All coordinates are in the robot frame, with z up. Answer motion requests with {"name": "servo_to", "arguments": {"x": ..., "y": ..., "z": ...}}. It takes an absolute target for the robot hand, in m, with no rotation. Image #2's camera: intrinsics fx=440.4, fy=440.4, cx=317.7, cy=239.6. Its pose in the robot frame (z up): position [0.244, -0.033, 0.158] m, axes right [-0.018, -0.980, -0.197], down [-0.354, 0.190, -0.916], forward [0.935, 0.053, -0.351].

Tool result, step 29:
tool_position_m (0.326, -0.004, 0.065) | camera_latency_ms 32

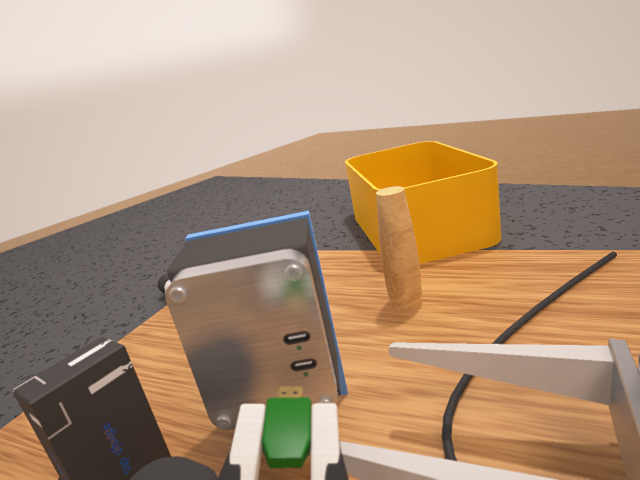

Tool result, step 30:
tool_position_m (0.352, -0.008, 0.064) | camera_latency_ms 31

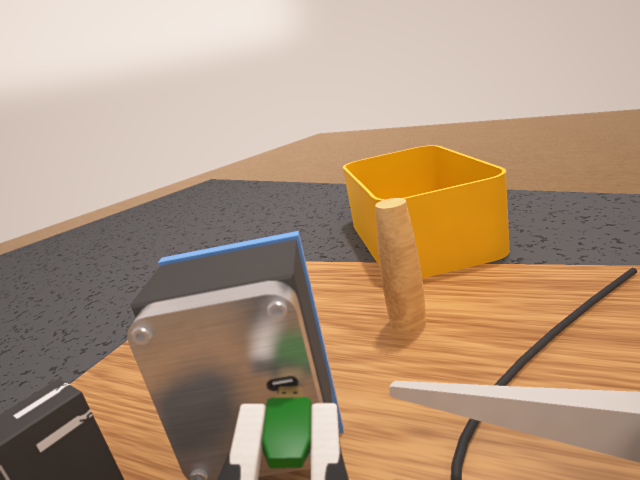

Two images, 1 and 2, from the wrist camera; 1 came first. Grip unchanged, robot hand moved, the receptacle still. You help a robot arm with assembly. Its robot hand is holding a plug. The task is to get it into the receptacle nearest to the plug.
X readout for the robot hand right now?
0.352
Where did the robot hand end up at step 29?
(0.326, -0.004, 0.065)
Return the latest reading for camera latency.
31 ms
